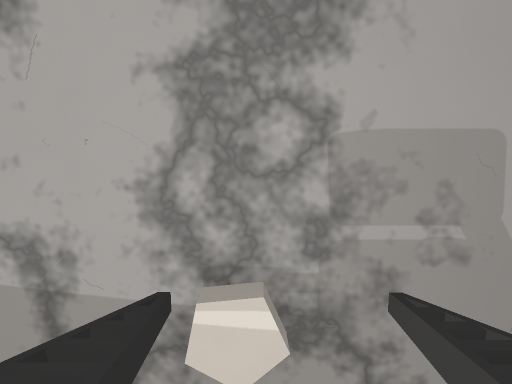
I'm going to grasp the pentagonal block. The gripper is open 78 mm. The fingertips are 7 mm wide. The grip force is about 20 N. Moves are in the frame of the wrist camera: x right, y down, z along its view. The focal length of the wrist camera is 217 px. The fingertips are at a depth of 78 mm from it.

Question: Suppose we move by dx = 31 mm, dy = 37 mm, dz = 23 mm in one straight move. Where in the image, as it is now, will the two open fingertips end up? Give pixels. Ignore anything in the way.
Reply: (257, 356) and (426, 357)

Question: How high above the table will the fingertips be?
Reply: 8 mm

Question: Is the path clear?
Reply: No

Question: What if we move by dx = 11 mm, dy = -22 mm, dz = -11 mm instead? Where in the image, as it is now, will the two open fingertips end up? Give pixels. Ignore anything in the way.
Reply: (192, 249) and (446, 249)

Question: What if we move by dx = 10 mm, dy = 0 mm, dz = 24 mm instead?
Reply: (211, 276) and (378, 276)

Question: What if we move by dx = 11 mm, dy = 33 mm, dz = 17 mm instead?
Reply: (211, 356) and (389, 356)

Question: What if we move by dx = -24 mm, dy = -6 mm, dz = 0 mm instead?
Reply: (103, 283) and (320, 283)

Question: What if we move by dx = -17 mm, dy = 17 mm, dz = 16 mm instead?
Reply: (146, 323) and (326, 323)

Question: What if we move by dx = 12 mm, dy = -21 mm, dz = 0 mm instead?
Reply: (205, 243) and (422, 243)
